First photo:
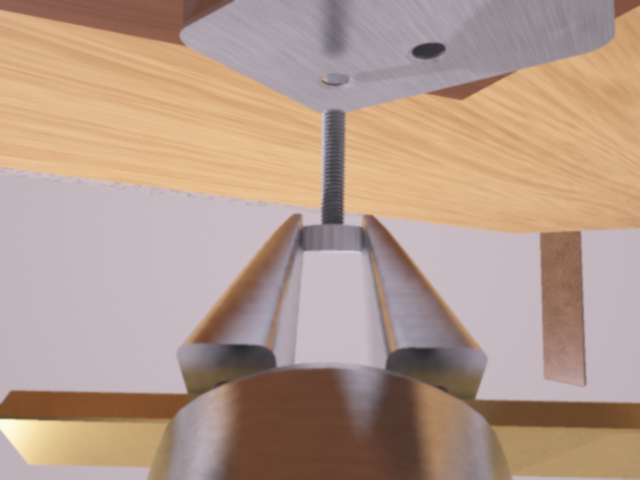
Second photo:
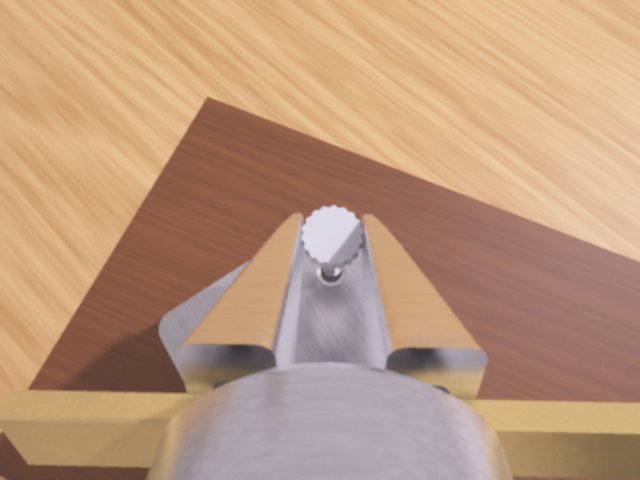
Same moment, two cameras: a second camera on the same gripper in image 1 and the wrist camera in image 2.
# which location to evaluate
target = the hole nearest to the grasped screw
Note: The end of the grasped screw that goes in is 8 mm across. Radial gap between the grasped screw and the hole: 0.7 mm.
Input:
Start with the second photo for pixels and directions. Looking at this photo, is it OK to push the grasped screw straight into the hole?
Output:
Yes. It's lined up and straight, so slide it straight in.
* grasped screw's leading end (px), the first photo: (333, 112)
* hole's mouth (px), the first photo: (335, 82)
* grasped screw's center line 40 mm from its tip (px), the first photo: (332, 234)
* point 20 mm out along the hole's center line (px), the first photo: (334, 141)
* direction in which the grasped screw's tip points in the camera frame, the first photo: [0.01, -1.00, 0.08]
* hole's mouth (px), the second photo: (331, 271)
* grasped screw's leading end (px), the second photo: (332, 267)
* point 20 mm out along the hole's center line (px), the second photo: (331, 260)
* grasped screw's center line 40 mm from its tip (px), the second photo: (332, 239)
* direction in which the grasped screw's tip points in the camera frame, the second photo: [0.02, 0.31, 0.95]
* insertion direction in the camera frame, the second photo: [0.01, 0.31, 0.95]
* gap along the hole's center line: 10 mm
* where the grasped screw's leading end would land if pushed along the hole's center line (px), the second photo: (331, 272)
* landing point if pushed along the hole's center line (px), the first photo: (334, 81)
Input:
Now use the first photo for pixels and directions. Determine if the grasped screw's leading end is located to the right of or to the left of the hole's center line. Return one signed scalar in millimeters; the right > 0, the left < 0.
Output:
0
